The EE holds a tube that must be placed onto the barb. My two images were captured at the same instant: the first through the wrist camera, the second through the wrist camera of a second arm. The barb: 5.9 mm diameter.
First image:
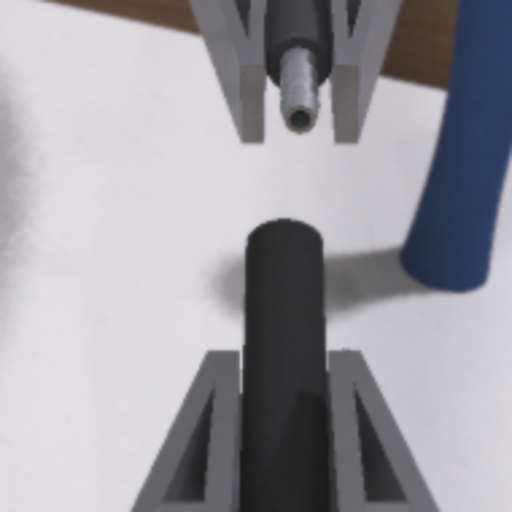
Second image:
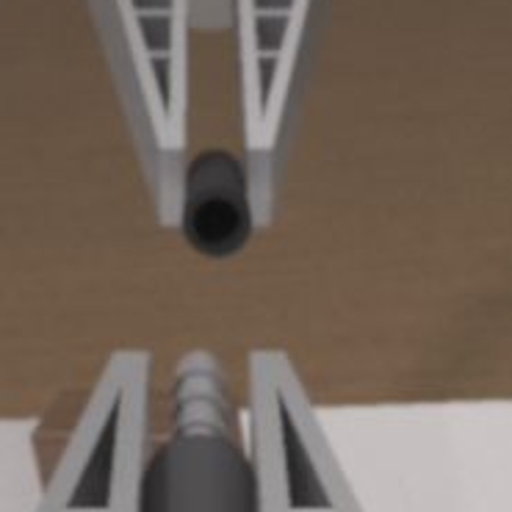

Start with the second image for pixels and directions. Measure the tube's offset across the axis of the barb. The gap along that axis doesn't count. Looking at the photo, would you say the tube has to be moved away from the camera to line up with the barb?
Yes

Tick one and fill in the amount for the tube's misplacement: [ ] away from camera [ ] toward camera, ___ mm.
Toward camera, 0.8 mm

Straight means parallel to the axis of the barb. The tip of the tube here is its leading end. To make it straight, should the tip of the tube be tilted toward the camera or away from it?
The tip should be tilted 18° away from the camera.

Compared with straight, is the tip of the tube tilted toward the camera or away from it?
The tip is tilted 18° toward the camera.
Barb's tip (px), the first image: (300, 119)
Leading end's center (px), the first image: (284, 242)
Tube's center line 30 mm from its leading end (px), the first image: (284, 464)
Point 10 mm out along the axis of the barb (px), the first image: (301, 153)
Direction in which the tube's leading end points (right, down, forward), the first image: [0.01, -0.68, 0.73]
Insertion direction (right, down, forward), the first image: [0.01, -0.43, 0.90]
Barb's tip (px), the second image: (199, 370)
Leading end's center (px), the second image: (216, 222)
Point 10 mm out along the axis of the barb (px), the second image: (199, 322)
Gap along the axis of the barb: 33.9 mm
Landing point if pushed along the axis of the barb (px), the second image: (220, 363)
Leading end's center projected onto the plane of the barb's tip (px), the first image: (284, 114)

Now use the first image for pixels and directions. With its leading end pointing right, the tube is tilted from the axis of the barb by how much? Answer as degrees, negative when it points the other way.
0
